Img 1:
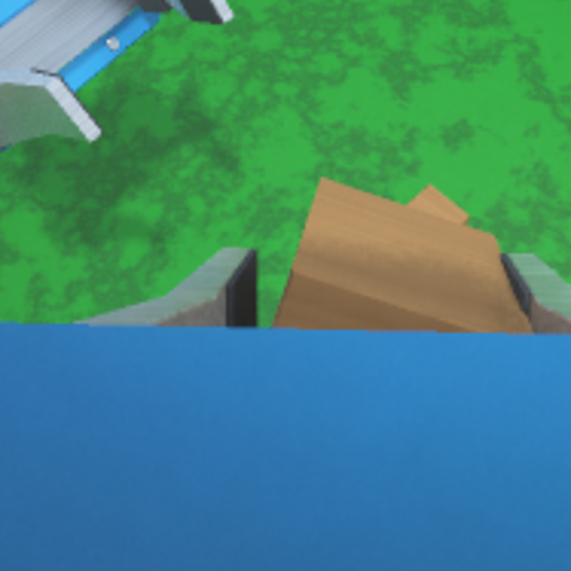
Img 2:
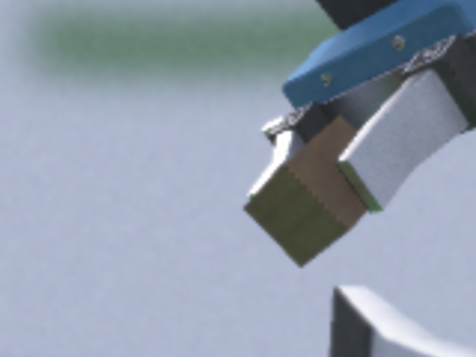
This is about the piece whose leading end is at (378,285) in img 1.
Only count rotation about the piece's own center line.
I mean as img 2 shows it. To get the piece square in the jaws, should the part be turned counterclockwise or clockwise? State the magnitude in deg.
18° clockwise
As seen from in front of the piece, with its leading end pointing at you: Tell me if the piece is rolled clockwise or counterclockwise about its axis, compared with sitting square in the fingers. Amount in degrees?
18° counterclockwise
